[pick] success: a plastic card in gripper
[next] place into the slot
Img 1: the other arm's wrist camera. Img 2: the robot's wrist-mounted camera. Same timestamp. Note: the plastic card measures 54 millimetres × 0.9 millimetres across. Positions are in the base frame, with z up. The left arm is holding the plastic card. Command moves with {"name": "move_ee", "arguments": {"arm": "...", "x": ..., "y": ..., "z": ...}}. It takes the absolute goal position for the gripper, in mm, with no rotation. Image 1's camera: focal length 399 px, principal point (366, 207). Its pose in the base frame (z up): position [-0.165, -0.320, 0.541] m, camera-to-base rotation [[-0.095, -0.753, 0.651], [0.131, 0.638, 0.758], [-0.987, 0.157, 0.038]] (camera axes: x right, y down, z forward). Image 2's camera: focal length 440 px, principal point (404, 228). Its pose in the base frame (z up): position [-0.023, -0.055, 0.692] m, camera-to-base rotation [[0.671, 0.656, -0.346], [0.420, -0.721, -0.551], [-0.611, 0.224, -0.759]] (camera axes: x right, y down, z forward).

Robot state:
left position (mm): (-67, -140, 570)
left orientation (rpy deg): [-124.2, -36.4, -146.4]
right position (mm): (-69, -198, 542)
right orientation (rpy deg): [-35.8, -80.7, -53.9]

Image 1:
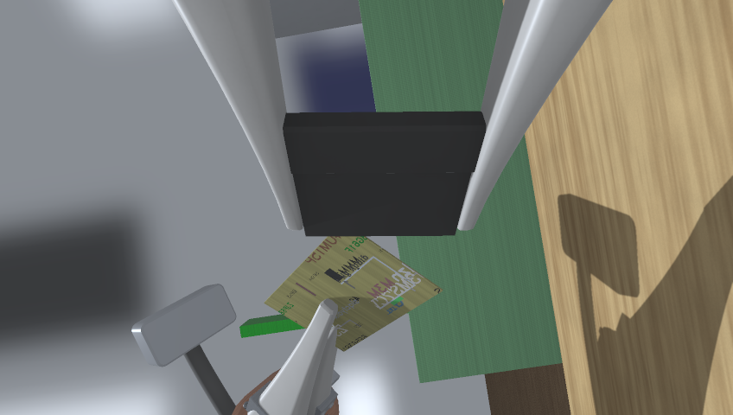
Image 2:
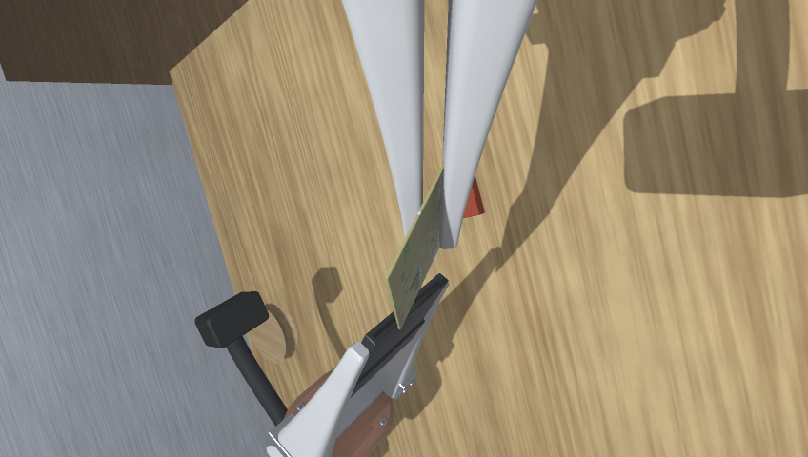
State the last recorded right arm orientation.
[-35.8, -80.7, -53.9]
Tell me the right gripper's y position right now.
-198 mm
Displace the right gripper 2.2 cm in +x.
{"name": "move_ee", "arguments": {"arm": "right", "x": -47, "y": -198, "z": 542}}
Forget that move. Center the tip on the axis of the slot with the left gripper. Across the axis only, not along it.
{"name": "move_ee", "arguments": {"arm": "left", "x": -63, "y": -141, "z": 576}}
